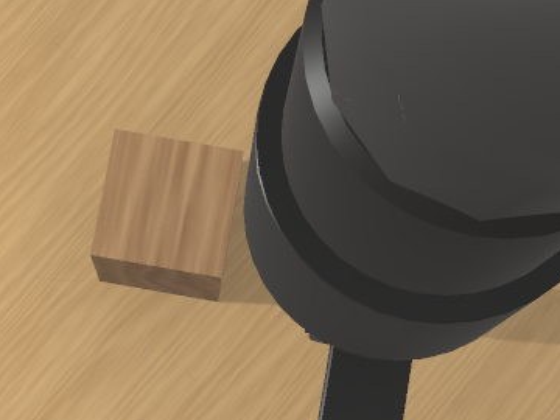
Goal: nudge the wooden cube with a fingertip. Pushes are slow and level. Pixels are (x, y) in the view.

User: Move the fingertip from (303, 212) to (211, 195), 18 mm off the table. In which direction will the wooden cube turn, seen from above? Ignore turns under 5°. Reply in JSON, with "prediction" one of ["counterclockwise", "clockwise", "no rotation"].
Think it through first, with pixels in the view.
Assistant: In the view, it goes mostly left.
The center of mass is at (168, 219).
The push's line passes above the center of mass.
Pushing left, above the center of mass, turns it counterclockwise.
Answer: {"prediction": "counterclockwise"}
